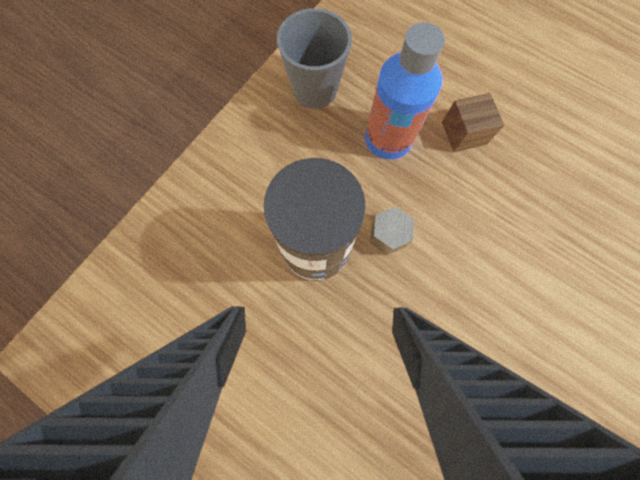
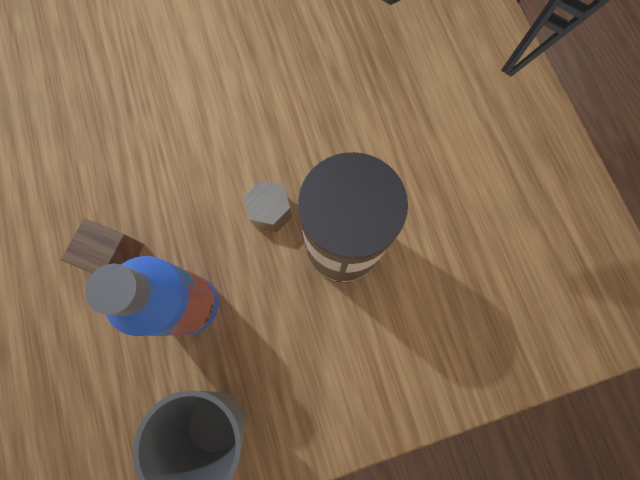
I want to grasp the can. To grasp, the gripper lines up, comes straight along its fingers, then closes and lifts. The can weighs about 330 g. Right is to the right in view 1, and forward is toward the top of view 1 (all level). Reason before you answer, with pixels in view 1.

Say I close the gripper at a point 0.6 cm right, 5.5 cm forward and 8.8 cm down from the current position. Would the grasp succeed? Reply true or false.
Open fingertips: [284, 242] and [370, 243]
Their height above the table: 9.9 cm
Way in: a finger hits the can at [281, 242].
Answer: false
